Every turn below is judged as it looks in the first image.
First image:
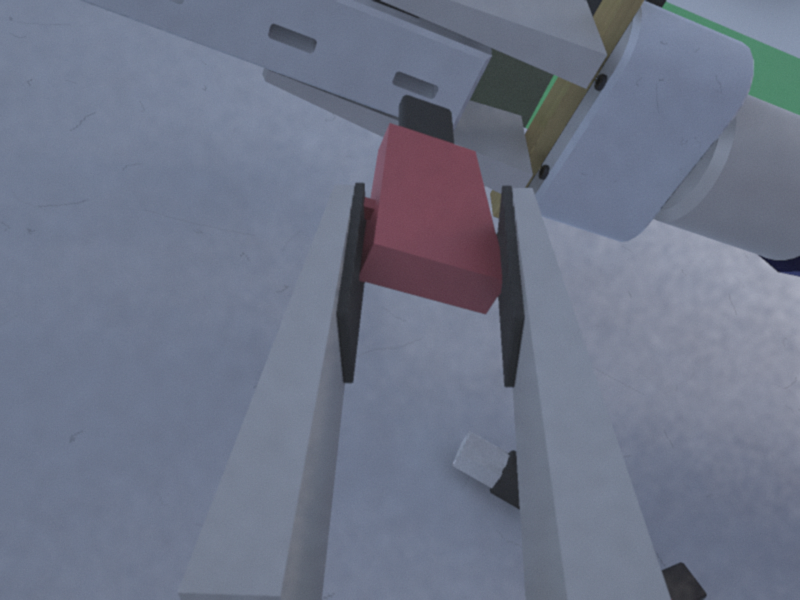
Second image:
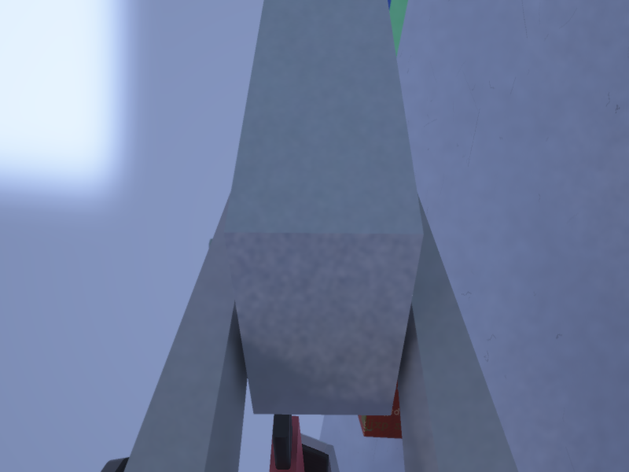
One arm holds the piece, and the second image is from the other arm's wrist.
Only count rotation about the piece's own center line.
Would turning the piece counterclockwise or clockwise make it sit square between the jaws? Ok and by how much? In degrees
counterclockwise, 21°
